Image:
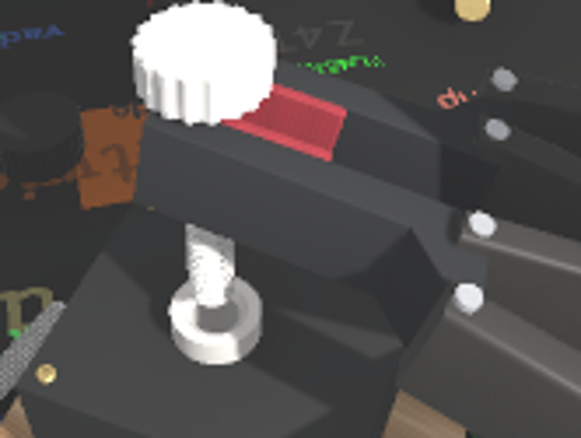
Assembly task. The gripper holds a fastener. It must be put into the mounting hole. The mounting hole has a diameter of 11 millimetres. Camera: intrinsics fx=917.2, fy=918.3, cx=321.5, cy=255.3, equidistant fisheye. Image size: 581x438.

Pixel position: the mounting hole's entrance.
x=215, y=308
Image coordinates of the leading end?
x=212, y=290
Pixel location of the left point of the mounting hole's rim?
x=191, y=309
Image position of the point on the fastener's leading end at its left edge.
x=190, y=291
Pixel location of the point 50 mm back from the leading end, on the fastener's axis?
x=205, y=110
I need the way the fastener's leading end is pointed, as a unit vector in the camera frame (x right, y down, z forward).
[-0.06, 0.66, 0.74]
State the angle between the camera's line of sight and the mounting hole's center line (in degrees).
38.4°
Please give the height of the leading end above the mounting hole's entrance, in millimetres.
8 mm
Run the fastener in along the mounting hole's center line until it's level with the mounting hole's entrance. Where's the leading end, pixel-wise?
x=213, y=313
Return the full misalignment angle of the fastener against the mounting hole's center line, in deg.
0.0°
